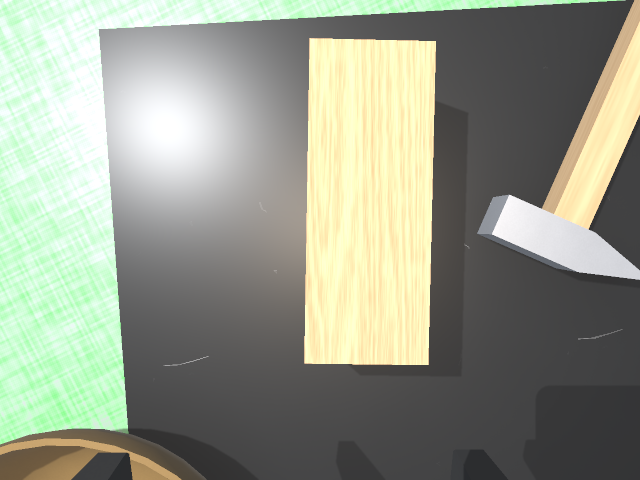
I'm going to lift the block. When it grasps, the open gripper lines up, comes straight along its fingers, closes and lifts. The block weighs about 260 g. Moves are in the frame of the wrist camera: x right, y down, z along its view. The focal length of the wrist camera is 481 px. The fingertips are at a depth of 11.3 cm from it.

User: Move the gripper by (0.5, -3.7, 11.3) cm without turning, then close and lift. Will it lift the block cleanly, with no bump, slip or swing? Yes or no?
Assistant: No
